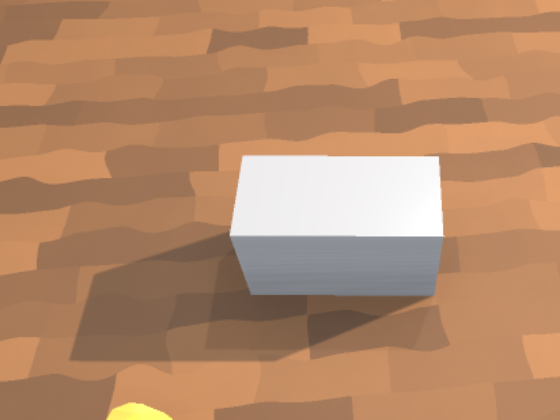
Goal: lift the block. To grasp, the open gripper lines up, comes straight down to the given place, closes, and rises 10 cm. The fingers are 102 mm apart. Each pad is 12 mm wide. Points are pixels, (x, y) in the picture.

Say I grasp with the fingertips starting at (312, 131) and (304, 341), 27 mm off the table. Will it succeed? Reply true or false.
true
